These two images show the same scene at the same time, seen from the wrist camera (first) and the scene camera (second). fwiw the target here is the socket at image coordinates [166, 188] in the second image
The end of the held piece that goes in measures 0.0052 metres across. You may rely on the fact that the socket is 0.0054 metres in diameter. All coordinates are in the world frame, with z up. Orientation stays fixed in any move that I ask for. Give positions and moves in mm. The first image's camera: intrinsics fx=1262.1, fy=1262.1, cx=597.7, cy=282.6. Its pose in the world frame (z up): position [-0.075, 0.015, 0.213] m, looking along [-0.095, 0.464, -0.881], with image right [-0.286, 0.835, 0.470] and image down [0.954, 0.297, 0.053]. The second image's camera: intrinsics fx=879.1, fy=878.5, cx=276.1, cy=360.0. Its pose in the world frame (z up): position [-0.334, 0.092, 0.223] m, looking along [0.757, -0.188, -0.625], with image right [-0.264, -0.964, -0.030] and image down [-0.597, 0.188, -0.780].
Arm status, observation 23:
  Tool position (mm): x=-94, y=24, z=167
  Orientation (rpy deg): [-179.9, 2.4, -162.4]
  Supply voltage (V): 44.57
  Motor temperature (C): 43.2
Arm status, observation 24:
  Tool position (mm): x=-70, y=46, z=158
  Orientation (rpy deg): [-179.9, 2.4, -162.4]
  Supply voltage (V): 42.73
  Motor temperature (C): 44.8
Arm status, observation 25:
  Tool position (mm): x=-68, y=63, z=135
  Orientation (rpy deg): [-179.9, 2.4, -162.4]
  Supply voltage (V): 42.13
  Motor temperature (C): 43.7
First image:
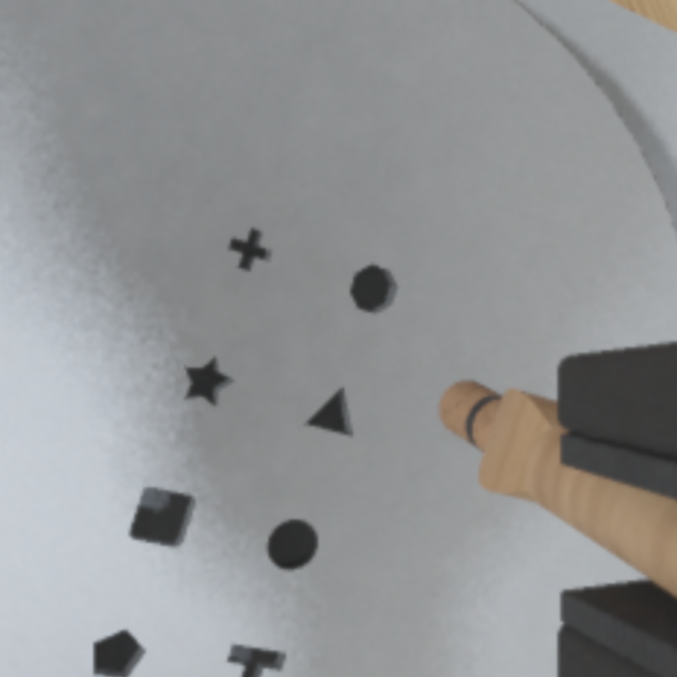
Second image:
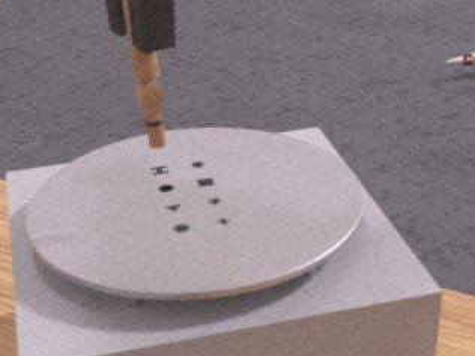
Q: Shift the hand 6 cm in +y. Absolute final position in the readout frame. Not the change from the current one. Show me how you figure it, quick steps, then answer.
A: Now at x=-68, y=63, z=135
Move by x=0, y=60, z=0
x: -68 + 0 = -68
y: 63 + 60 = 123
z: 135 + 0 = 135
Answer: x=-68, y=123, z=135
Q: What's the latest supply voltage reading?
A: 42.13 V
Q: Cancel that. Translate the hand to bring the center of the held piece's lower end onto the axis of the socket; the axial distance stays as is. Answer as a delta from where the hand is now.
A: x=20, y=-3, z=0
